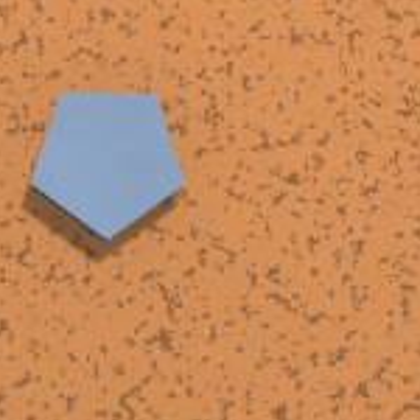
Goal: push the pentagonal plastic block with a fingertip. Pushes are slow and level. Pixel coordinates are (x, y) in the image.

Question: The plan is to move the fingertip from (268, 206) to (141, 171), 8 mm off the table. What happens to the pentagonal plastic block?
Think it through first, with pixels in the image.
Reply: In the image, it goes mostly left.
The center of mass is at (106, 161).
The push's line passes through the center of mass.
Pushing left, through the center of mass, slides it with almost no turn.
Answer: It slides along with almost no turn.
